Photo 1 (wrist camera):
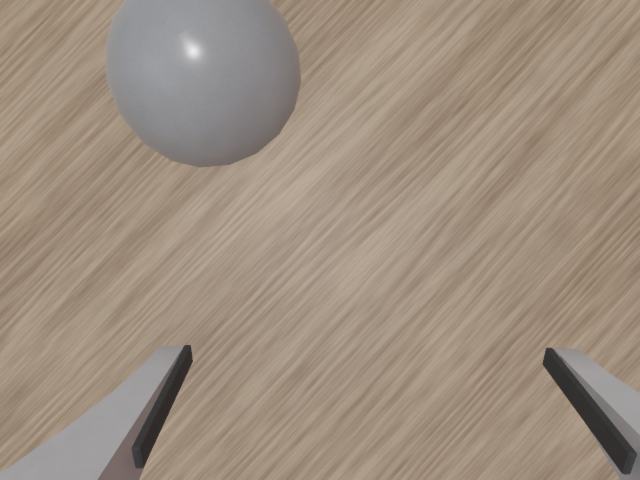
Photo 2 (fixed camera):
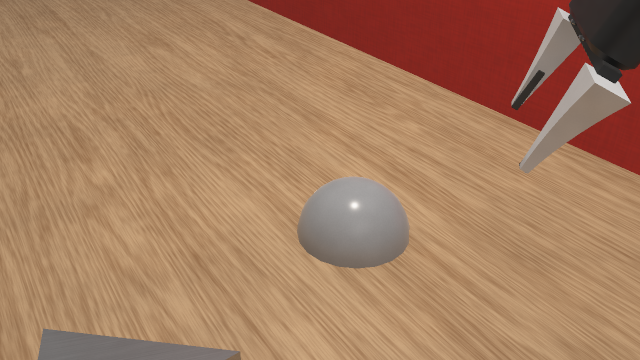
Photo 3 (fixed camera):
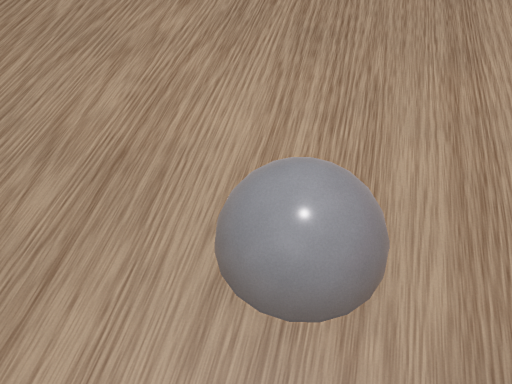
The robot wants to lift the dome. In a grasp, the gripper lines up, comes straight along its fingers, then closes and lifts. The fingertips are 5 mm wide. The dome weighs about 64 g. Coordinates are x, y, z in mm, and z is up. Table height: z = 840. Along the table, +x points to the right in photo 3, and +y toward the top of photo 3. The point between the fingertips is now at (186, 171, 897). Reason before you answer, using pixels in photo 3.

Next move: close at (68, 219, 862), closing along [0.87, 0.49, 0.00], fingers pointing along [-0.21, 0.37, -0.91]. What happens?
Open fingertips: (148, 279) and (350, 187)
Their height above the table: 22 mm
Way in: a finger hits the dome at (361, 185).
Answer: A finger hits the dome on the way in.
